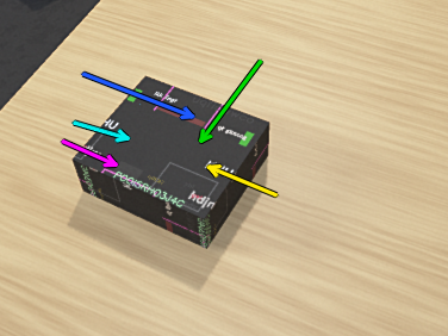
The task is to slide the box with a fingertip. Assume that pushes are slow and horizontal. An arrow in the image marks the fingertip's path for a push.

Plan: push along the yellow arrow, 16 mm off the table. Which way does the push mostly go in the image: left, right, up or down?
left

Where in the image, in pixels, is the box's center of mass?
(174, 157)

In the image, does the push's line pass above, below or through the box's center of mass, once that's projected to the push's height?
Through it

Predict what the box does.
It slides along with almost no turn.
